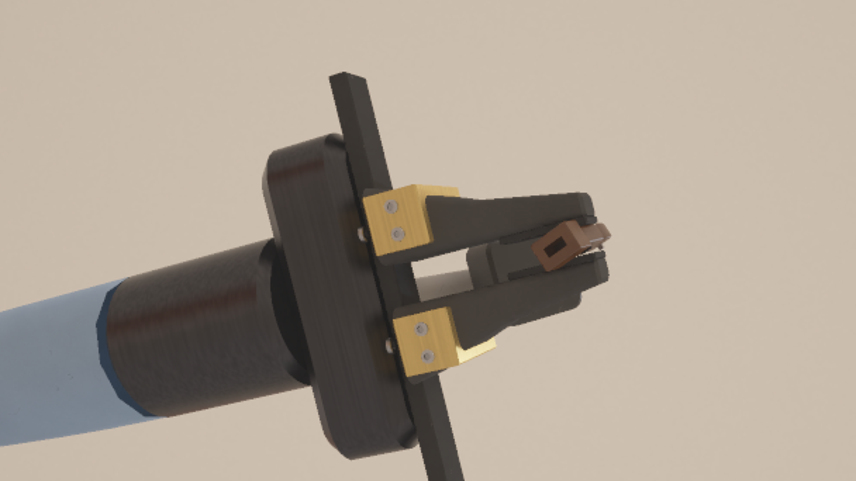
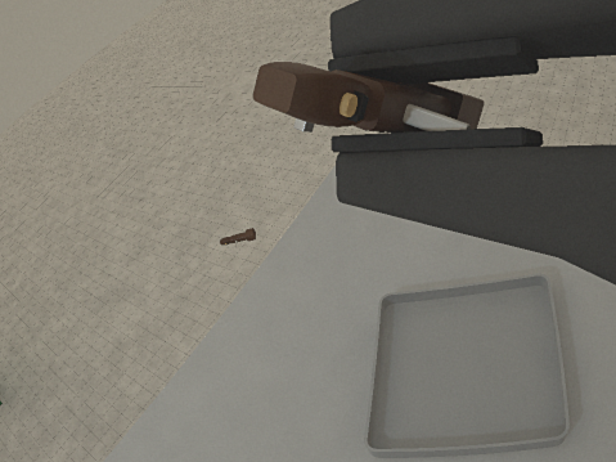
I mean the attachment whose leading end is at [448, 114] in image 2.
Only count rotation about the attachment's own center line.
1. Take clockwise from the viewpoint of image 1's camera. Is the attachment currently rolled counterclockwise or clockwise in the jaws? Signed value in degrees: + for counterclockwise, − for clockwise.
20.6
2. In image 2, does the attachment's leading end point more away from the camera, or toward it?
away
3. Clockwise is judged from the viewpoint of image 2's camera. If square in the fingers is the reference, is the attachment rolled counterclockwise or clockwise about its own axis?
clockwise
